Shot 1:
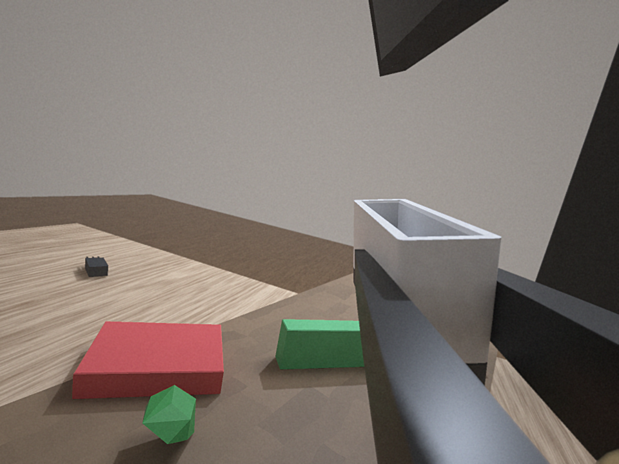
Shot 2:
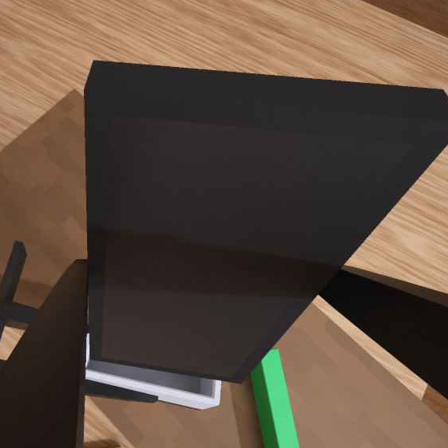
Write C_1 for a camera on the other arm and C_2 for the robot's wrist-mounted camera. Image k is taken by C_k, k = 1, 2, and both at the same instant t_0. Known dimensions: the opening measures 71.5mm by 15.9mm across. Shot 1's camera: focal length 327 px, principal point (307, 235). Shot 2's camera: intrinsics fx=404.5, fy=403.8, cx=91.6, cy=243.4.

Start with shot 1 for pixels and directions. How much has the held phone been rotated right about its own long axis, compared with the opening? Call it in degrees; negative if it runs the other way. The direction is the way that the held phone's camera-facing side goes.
2

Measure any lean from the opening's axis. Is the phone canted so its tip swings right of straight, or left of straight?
Right

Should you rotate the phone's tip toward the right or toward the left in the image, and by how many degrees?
Toward the left, 10°

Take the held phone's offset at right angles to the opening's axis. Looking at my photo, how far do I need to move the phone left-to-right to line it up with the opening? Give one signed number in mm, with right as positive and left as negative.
-4.2 mm

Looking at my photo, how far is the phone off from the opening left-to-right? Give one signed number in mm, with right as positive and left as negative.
+4.2 mm

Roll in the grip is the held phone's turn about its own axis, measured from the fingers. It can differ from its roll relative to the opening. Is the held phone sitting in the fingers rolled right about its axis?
No

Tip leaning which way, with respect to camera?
Away from the camera.

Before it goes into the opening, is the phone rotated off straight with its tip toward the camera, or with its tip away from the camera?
It's rotated with its tip away from the camera.
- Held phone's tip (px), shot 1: (423, 50)
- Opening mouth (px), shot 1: (403, 212)
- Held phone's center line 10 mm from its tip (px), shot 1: (419, 15)
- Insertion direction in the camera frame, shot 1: [0.02, 0.97, 0.22]
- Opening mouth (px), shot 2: (150, 368)
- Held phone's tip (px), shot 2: (164, 360)
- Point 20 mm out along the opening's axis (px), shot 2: (155, 362)
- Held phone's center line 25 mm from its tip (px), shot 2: (173, 336)
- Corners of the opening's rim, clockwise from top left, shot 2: (91, 341), (214, 367), (212, 396), (85, 368)
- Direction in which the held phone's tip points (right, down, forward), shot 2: [0.00, 0.61, 0.79]
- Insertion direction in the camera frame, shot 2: [-0.01, 0.44, 0.90]
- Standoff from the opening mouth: 50.7 mm
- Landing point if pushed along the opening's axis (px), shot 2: (149, 376)
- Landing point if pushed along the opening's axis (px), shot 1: (415, 212)
